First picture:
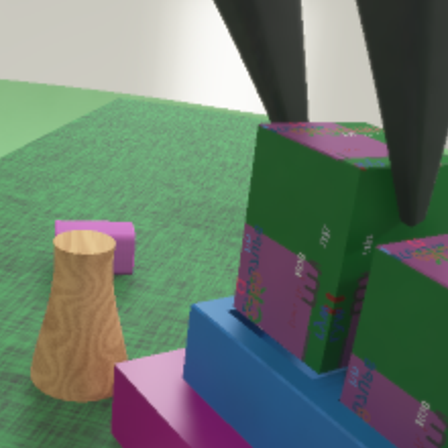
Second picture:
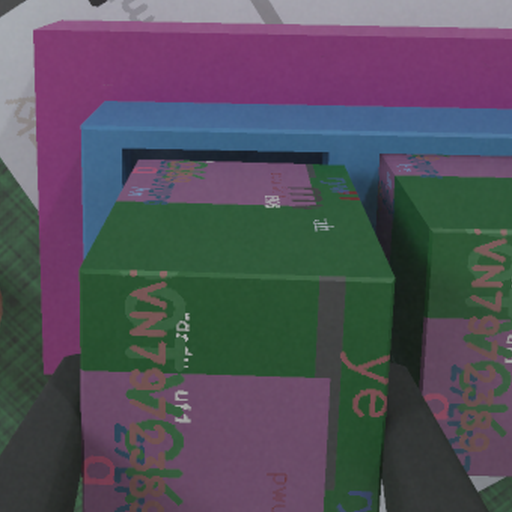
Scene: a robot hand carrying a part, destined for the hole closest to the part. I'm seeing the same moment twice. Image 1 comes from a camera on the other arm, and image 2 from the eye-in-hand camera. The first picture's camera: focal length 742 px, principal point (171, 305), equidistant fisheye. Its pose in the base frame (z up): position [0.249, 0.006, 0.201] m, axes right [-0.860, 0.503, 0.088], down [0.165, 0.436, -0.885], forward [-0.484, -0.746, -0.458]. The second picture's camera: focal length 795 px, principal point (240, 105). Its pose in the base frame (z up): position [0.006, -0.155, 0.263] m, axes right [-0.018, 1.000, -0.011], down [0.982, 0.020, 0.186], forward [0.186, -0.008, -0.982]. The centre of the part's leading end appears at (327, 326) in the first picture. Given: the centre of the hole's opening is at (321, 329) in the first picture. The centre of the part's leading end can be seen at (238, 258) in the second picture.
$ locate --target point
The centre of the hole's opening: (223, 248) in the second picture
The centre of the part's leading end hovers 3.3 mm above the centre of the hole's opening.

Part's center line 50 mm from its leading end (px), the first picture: (353, 193)
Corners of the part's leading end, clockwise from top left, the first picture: (235, 308), (333, 288), (418, 345), (318, 374)

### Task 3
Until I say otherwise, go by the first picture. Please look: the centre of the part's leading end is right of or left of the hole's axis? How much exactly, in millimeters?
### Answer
Right, 1.9 mm
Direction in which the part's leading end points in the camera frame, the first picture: [-0.09, 0.88, 0.46]
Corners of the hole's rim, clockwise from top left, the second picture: (121, 148), (329, 152), (321, 344), (123, 340)
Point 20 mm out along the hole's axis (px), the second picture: (221, 281)
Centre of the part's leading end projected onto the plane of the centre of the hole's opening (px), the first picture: (325, 335)
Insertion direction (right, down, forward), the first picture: [-0.09, 0.88, 0.46]
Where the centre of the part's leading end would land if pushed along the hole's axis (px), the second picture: (239, 253)
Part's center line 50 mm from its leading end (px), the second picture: (235, 362)
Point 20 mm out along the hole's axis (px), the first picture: (331, 279)

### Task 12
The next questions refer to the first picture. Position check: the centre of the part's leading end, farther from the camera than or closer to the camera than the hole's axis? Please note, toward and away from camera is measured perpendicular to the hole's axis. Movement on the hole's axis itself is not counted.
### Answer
Closer

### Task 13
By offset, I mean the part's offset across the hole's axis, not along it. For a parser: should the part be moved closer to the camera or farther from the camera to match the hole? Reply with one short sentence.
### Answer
It should be moved farther from the camera.
